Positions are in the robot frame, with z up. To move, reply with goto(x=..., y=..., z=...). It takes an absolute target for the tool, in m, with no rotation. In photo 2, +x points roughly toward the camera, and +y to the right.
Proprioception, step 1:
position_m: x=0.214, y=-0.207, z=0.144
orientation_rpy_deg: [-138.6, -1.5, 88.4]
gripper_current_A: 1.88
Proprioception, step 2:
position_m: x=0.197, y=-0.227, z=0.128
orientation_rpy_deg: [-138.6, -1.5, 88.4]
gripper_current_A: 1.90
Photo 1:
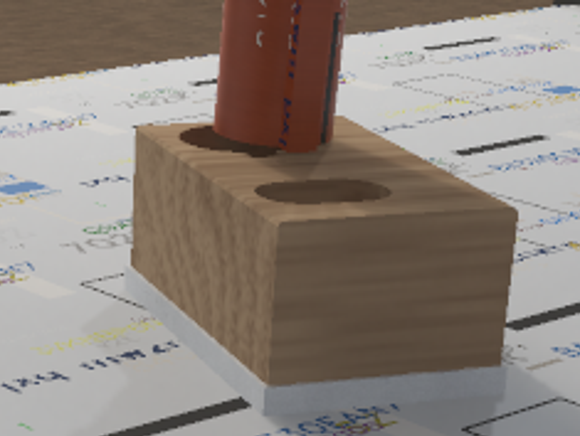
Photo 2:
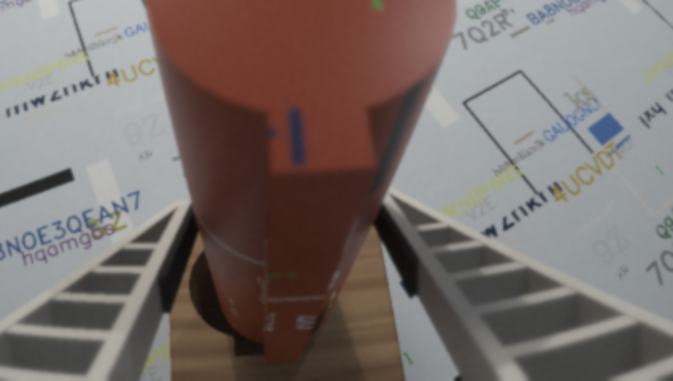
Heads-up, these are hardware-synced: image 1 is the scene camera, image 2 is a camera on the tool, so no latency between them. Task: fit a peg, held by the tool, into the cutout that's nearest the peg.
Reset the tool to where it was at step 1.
goto(x=0.214, y=-0.207, z=0.144)
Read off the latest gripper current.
1.90 A
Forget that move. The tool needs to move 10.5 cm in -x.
goto(x=0.092, y=-0.227, z=0.128)
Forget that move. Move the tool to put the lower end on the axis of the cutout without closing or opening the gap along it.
goto(x=0.193, y=-0.237, z=0.128)
